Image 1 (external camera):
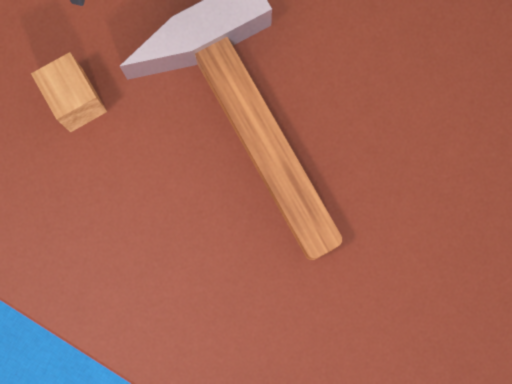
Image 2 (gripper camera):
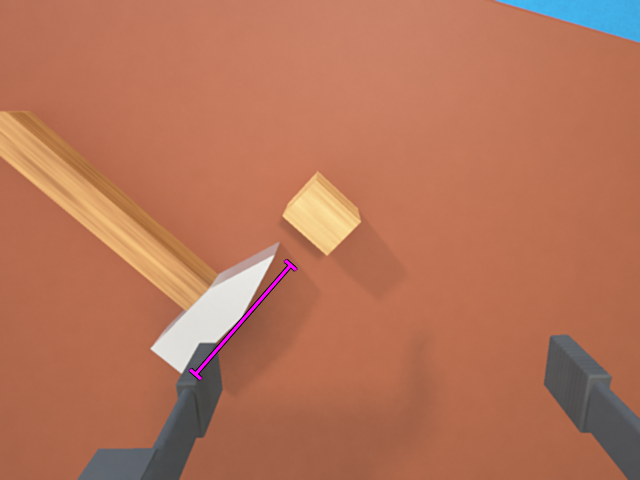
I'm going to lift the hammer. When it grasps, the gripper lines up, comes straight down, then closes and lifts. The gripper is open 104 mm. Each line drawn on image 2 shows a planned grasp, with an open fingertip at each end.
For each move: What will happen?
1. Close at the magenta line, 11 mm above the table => A finger catches its edge, and pushes it aside.
